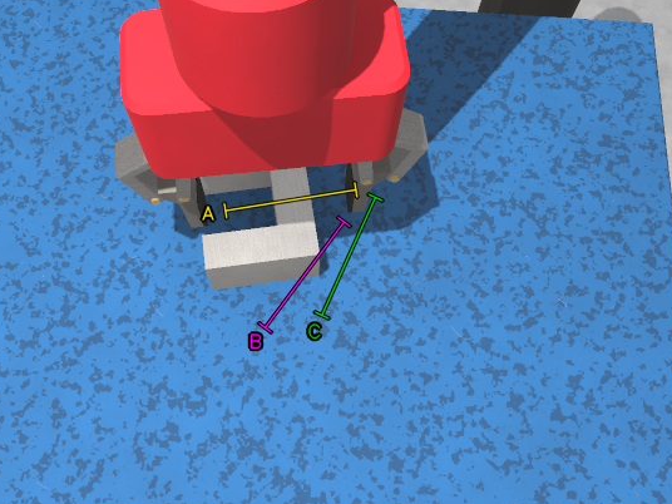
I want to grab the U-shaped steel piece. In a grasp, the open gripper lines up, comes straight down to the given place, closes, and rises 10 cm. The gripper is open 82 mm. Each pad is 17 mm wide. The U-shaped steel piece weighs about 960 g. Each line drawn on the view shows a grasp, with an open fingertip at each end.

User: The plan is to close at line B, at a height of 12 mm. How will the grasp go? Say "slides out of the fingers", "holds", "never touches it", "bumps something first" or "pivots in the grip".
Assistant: slides out of the fingers
